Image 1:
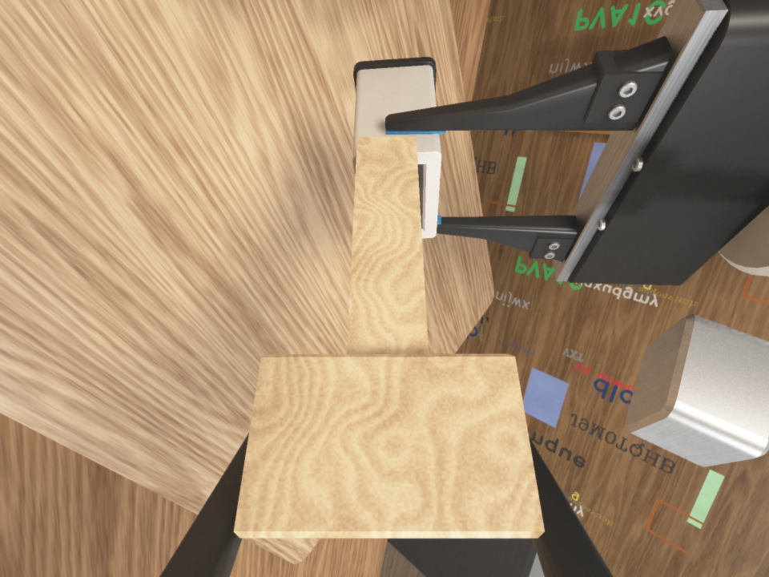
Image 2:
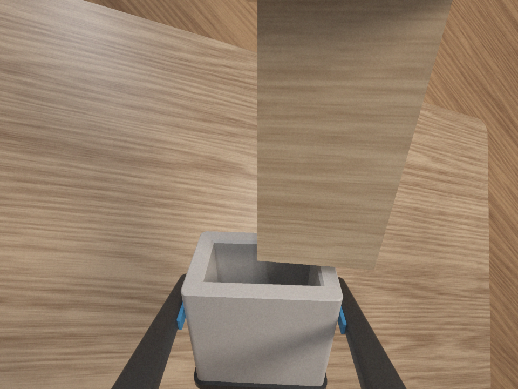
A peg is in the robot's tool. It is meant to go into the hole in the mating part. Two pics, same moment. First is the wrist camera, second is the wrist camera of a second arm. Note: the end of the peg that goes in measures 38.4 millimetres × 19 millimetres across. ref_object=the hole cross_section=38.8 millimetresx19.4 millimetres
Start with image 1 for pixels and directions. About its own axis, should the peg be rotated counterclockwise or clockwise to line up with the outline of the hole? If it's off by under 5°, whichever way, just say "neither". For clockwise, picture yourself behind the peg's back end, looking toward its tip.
neither

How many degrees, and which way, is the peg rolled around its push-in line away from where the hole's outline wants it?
4° clockwise.

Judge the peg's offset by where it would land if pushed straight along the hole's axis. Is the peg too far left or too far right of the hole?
left

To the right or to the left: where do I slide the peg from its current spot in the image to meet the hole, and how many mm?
To the right, 4.6 mm

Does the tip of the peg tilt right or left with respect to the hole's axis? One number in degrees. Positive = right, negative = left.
0

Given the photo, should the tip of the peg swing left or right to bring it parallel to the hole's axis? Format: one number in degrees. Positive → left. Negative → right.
0

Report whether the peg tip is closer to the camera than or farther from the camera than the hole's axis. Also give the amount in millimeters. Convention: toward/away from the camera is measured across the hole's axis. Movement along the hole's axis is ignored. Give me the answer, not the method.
17.8 mm closer
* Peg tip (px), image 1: (386, 179)
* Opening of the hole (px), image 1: (399, 202)
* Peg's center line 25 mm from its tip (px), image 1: (387, 235)
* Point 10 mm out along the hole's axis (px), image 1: (399, 222)
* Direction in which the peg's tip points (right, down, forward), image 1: [0.00, -0.86, 0.50]
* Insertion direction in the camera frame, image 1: [0.00, -0.86, 0.50]
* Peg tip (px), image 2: (312, 245)
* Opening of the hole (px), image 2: (262, 260)
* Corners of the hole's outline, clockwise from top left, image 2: (213, 240), (313, 244), (321, 283), (202, 279)
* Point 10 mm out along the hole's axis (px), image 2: (262, 238)
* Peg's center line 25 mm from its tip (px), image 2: (320, 185)
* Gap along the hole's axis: 4.1 mm
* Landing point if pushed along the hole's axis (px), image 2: (311, 254)
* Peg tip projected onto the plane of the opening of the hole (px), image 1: (386, 170)

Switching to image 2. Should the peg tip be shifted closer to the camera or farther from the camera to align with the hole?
Closer

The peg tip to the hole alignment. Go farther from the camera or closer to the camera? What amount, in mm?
5.7 mm closer
